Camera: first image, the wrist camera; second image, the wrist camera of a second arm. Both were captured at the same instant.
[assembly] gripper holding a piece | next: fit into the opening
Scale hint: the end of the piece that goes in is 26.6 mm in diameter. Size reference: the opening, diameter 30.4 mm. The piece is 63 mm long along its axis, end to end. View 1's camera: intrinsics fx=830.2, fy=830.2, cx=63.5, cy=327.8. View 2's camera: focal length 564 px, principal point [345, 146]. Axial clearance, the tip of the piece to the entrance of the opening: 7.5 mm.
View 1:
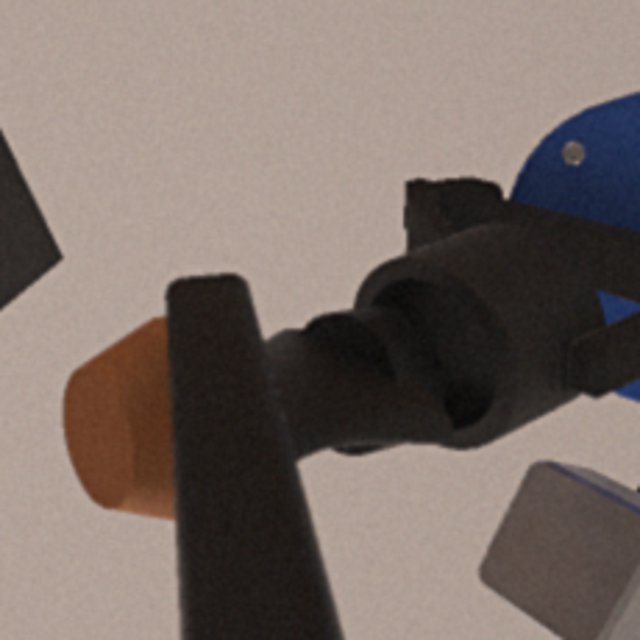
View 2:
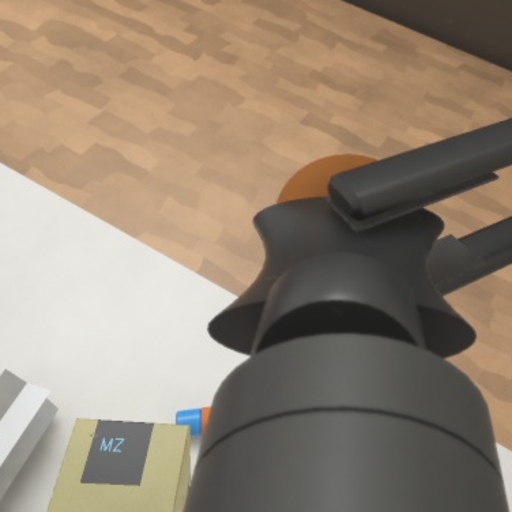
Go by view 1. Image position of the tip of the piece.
[387, 374]
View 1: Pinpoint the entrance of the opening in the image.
[425, 355]
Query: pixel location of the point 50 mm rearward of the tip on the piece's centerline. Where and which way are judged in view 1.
[166, 421]
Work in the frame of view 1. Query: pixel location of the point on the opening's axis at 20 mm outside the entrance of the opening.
[345, 391]
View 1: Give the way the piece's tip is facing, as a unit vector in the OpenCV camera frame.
[0.89, -0.13, 0.44]
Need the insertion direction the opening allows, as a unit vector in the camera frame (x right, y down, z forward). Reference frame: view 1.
[0.88, -0.31, 0.36]
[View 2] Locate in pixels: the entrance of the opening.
[349, 428]
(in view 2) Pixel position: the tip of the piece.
[338, 372]
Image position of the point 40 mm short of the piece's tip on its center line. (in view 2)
[346, 241]
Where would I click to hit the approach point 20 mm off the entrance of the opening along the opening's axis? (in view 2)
[353, 318]
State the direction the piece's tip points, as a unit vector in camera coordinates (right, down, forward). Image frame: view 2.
[-0.04, 0.32, -0.95]
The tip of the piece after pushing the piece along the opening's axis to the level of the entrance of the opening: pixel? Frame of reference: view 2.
[335, 418]
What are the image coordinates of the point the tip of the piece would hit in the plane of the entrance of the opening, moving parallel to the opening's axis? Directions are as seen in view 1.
[416, 361]
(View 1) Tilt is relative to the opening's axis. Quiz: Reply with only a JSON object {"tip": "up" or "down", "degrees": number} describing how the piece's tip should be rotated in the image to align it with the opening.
{"tip": "up", "degrees": 9}
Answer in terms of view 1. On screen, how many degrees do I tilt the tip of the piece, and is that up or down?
9°, up
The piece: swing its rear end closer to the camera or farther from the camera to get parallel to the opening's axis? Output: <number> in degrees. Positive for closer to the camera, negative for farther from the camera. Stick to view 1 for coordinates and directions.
-7
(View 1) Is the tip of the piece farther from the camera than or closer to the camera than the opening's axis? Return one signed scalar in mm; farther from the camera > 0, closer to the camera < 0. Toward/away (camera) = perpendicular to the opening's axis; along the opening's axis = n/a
2.8
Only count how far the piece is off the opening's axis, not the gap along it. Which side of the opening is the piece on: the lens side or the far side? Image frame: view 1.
the far side
